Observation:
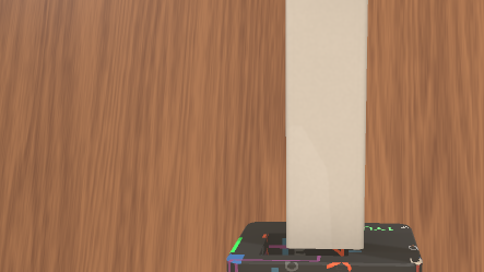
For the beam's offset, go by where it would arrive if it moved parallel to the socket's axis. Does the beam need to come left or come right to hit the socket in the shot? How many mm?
Left, 4.0 mm

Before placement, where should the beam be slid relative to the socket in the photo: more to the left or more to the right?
It should be slid more to the left.

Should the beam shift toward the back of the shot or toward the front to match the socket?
Toward the front

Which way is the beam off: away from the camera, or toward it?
away
